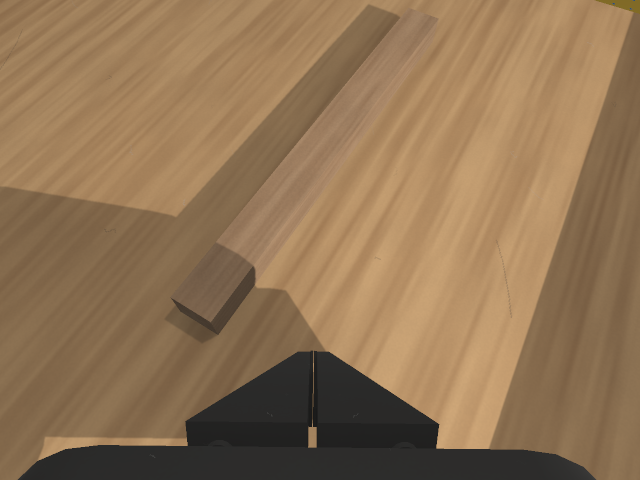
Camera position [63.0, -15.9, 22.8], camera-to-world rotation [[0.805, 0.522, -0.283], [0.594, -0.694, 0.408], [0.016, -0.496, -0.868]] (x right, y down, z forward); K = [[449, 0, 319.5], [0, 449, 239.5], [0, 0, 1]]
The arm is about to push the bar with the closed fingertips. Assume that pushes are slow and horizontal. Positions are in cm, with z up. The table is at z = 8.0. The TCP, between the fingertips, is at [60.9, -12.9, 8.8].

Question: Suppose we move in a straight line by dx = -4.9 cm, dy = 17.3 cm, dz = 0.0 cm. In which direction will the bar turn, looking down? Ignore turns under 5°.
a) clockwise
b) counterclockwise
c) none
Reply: c

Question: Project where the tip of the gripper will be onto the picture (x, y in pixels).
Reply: [443, 22]
